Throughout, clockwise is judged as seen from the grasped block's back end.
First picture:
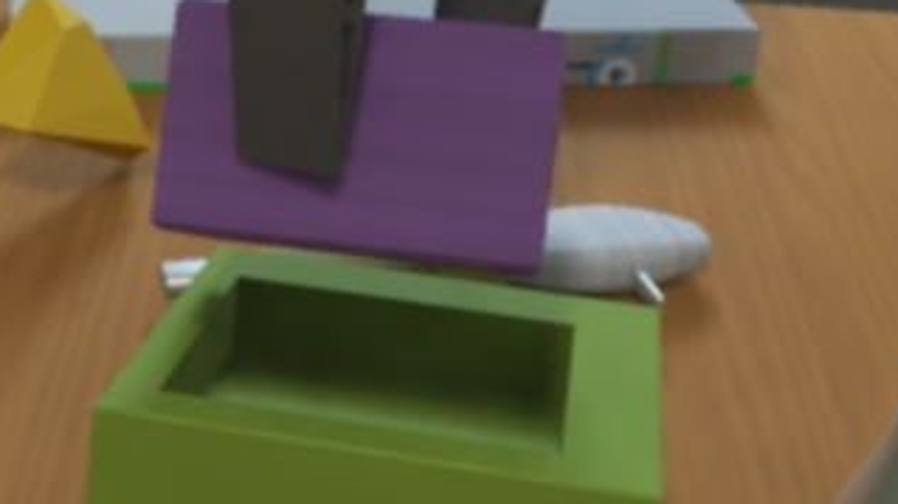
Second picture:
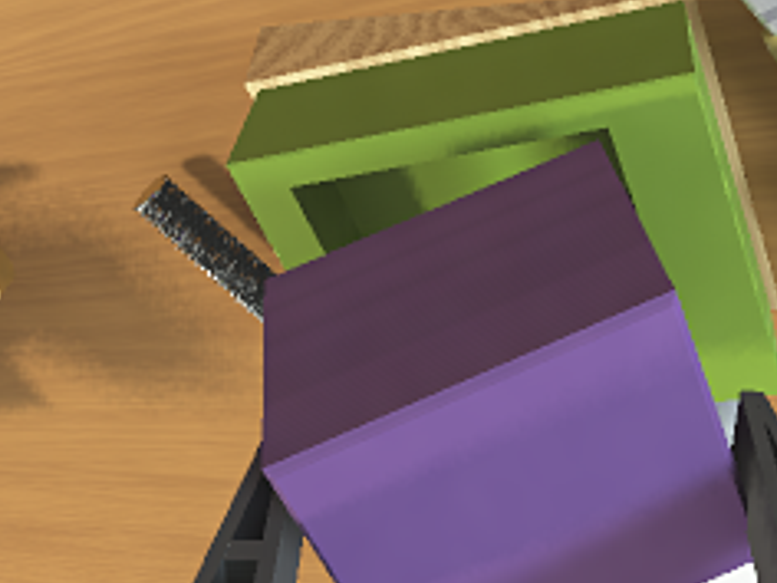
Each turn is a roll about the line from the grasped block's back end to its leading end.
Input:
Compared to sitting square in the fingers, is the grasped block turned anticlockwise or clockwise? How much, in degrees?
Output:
19° anticlockwise
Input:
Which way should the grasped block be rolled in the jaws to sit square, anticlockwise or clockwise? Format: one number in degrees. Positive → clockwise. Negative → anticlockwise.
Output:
19
